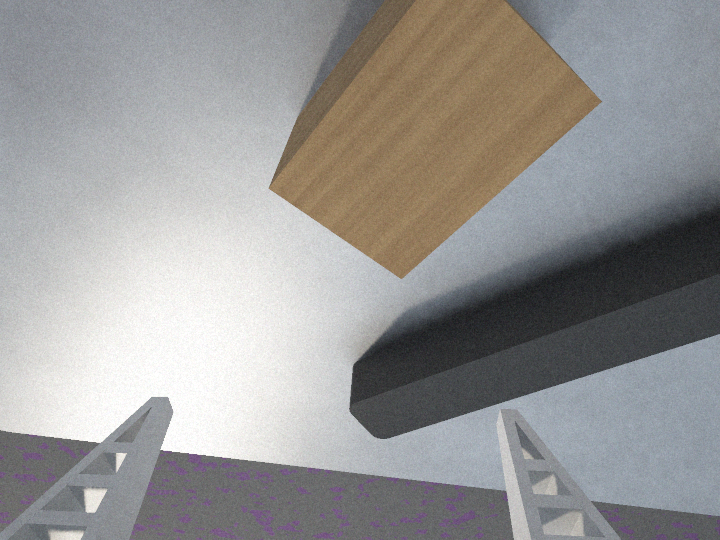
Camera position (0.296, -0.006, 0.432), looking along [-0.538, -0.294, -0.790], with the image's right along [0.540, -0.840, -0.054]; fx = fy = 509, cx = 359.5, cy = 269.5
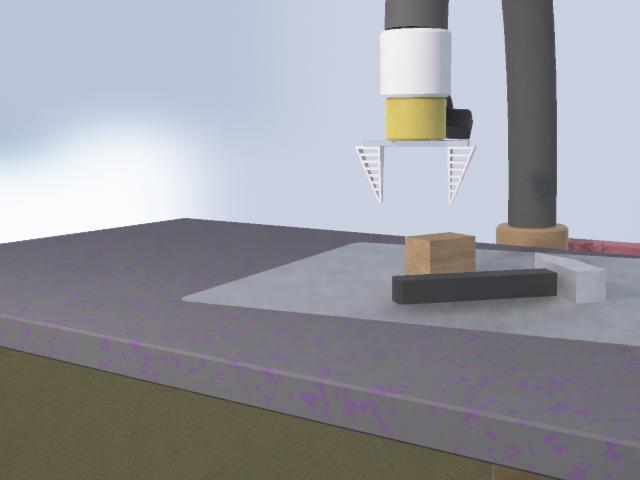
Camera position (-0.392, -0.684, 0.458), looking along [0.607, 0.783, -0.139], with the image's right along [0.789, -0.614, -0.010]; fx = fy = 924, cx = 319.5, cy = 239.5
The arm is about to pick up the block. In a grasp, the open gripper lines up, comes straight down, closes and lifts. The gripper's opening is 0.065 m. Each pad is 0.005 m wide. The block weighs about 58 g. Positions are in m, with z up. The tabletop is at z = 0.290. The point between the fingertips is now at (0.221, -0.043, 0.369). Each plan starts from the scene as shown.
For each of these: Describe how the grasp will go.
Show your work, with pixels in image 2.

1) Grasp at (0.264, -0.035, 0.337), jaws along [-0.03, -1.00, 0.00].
Open fingertips: (418, 228) and (464, 235)
Their height above the table: 0.047 m
Way in: clear.
Between the pads: nothing. They close 0.004 m short of it.
Answer: The fingers miss it, and close on air.

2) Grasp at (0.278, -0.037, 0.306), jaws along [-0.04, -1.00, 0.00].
Open fingertips: (430, 257) and (475, 265)
Their height above the table: 0.016 m
Way in: clear.
The fingers overlap it by 0.027 m from their tips.
Width at the pads: 0.039 m
Once gripped, the pads press on it head-on.
Weight: about 58 g
Center of mass: (440, 257), 0.016 m horizontally from the middle of where it's gripped
The pads can hold that.
Answer: It's held firmly, and lifts cleanly.

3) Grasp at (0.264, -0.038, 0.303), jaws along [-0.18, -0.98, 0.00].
Open fingertips: (423, 261) and (461, 270)
Their height above the table: 0.013 m
Way in: clear.
The fingers overlap it by 0.029 m from their tips.
Width at the pads: 0.039 m
Once gripped, the pads press on it about 5° from head-on.
Weight: about 58 g
Center of mass: (440, 257), 0.002 m horizontally from the middle of where it's gripped
The pads can hold that.
Answer: It's held firmly, and lifts cleanly.
